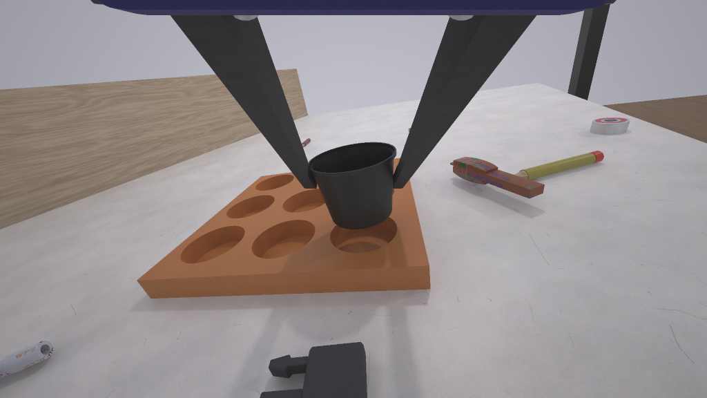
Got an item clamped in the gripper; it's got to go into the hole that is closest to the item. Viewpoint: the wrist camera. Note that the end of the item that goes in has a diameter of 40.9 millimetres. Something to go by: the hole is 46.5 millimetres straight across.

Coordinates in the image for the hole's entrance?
[363, 230]

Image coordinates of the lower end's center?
[361, 211]

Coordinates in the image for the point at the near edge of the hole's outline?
[367, 252]

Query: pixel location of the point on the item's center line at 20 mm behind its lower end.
[356, 185]

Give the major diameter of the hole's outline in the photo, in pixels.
68

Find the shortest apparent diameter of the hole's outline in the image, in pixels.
38

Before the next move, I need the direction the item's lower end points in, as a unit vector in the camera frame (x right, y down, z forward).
[0.17, 0.87, 0.45]

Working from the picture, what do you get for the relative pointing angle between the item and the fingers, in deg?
46

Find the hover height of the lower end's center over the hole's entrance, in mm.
12.9

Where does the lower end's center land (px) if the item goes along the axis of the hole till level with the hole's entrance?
[364, 227]

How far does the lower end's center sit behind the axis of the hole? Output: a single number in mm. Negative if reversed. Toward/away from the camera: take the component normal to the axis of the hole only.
3.6

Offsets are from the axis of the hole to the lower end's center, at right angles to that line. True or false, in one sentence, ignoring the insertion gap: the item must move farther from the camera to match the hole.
False, it must not move farther from the camera.

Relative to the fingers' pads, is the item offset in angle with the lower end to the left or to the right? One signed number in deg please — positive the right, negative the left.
10
